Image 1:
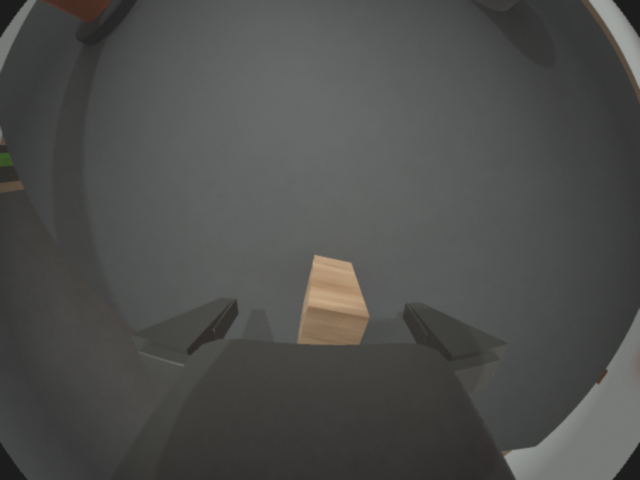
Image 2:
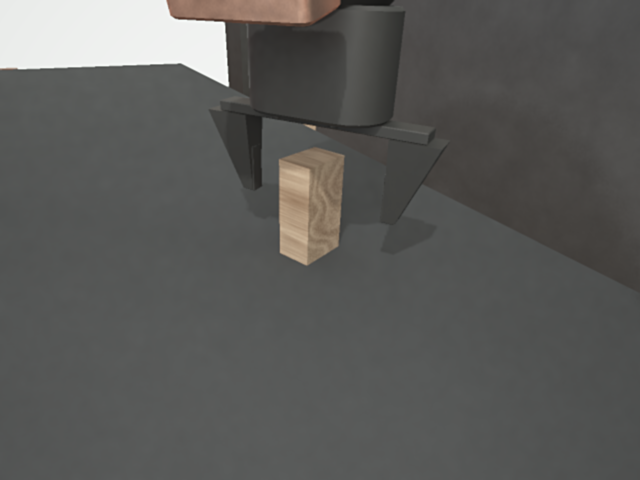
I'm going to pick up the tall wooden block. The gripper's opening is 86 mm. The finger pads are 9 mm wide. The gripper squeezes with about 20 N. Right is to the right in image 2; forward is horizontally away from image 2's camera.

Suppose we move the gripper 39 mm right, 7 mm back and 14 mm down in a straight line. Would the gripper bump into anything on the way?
Yes.
